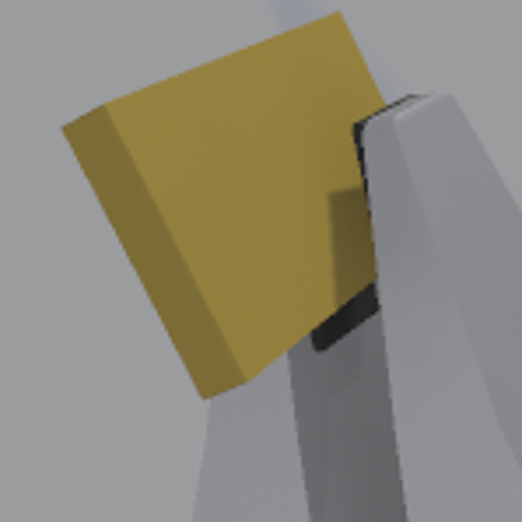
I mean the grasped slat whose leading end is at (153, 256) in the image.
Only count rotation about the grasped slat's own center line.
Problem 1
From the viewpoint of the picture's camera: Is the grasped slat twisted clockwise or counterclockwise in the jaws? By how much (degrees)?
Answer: 16 degrees counterclockwise
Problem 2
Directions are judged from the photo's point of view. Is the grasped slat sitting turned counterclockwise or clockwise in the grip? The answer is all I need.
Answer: counterclockwise
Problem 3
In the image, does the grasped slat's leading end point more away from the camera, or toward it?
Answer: toward
